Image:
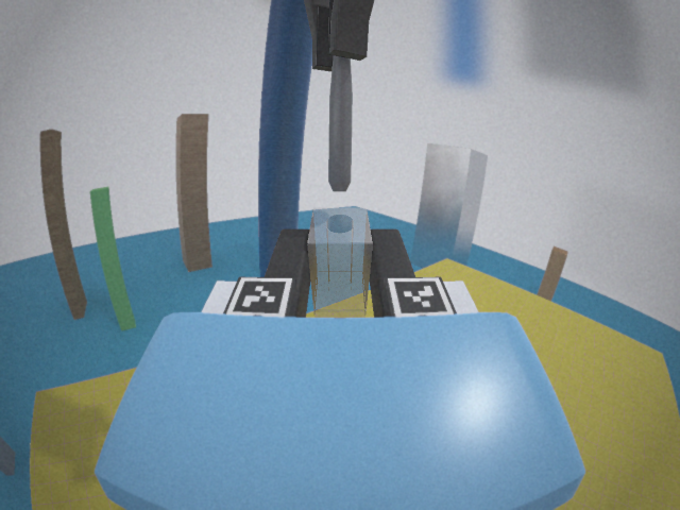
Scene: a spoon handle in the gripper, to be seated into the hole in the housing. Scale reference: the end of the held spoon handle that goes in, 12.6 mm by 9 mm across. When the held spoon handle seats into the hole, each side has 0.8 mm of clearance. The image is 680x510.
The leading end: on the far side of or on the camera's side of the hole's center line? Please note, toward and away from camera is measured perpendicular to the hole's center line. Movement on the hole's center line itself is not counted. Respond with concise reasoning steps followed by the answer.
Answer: Leading end at [339, 191], hole at [340, 223]
Gap along the axis ≈ 10.2 mm
Pushed straight in, it lands at [339, 213]
Its miss has a component of 10.2 px away from the camera
Scale that way ≈ 1.23 px/mm
Offset = 10.2 / 1.23 = 8.3 mm
Answer: Far side
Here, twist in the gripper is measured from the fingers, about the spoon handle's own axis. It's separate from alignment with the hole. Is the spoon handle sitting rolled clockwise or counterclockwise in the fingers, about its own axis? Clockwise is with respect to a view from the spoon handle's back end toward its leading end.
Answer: Clockwise
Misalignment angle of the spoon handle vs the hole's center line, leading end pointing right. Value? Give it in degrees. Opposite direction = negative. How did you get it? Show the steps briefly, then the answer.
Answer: Leading end at [339, 191]
50 mm back along its center line: [341, 72]
If it were straight, that would be at [339, 63]
The difference has a component of 2.2 px right
At about 2.7 px/mm, that's 2.2 / 2.7 = 0.8 mm
Its back end leans asin(0.8 / 50) = 1° that way, so its leading end points left
Answer: -1
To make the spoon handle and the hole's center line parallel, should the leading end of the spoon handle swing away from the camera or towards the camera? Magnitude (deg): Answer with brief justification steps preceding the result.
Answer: If it were straight, the spoon handle would be seen about 65° from end-on
It's seen about 85° from end-on
Its back end leans 85 - 65 = 20° away from the camera, so its leading end points towards the camera
Answer: 20 degrees away
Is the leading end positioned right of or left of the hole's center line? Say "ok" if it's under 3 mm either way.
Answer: ok
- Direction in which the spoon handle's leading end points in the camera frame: [-0.02, 0.95, 0.31]
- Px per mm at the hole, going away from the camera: 1.3
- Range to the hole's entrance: 10.8 cm
